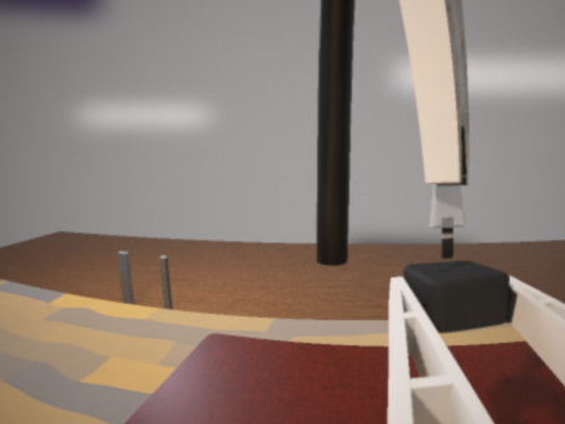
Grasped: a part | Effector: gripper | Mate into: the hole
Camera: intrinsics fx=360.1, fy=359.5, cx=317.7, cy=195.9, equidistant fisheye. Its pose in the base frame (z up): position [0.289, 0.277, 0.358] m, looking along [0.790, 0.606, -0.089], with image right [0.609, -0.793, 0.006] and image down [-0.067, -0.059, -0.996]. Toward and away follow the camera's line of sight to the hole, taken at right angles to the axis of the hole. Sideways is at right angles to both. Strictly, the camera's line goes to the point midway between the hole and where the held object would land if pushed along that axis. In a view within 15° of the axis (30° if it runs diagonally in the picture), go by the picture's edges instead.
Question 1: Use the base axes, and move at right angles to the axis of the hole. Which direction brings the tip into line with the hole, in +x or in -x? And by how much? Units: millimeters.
-x, 1.4 mm
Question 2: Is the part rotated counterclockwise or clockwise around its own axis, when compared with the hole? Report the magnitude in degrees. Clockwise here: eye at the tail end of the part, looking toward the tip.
Can't tell exactly from this view: somewhere between 46° clockwise and 6° counterclockwise. A closer look or another angle would help.
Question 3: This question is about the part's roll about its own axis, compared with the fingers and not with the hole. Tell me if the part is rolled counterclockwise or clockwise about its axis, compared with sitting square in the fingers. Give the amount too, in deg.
Can't tell exactly from this view: probably between 12° counterclockwise and 64° counterclockwise. I'd look again from closer, or from another side.
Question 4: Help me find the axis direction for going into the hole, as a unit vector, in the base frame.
[-0.07, -0.08, -0.99]
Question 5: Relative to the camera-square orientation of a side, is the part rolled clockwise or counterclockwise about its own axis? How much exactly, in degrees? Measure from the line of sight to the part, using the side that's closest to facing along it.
Unclear from this view: somewhere between 5° clockwise and 47° counterclockwise. I'd look again from closer, or from another side.
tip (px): [447, 258]
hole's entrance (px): [445, 270]
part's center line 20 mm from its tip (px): [446, 198]
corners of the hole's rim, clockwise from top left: [438, 270], [450, 269], [452, 270], [441, 271]
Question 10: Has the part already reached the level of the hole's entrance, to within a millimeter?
no
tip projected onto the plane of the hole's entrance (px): [446, 269]
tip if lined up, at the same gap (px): [445, 258]
